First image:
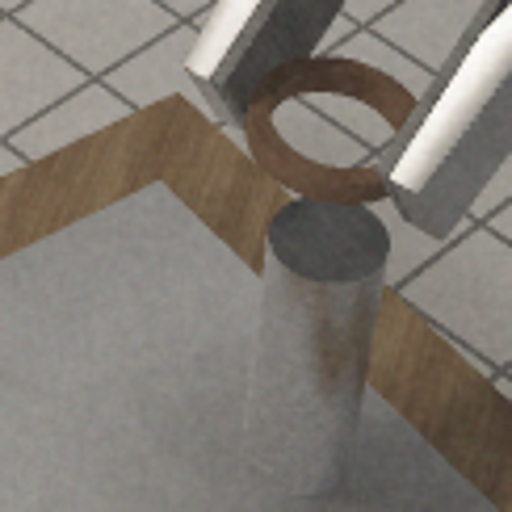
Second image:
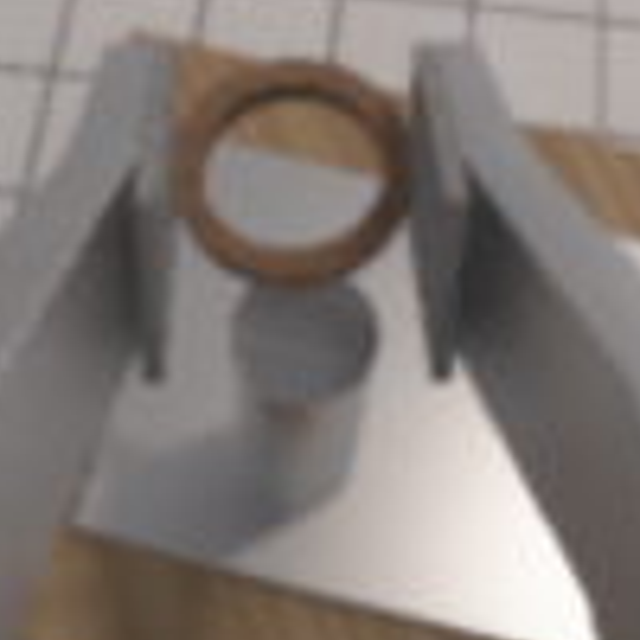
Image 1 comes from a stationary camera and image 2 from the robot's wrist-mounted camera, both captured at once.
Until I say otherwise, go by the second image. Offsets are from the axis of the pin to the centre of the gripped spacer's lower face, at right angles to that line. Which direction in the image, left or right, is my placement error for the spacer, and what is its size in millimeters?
Left, 2.5 mm

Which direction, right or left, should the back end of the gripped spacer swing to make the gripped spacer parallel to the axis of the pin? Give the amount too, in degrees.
right, 4 degrees

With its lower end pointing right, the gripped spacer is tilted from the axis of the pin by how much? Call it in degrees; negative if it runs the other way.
4

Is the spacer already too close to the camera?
No
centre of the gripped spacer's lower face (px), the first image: (332, 140)
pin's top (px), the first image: (329, 238)
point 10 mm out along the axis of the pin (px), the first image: (335, 195)
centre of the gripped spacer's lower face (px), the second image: (294, 180)
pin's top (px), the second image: (304, 333)
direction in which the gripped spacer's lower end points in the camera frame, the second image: [0.08, 0.50, 0.86]
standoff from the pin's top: 29.4 mm
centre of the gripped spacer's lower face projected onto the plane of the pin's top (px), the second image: (289, 282)
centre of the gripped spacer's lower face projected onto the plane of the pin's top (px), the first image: (313, 269)

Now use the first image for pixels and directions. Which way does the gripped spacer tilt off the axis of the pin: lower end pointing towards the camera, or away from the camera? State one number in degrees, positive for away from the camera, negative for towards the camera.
0

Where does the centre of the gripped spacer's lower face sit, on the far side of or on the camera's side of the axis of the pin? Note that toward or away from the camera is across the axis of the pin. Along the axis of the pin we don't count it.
camera's side

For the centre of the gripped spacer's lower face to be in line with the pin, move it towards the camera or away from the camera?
away
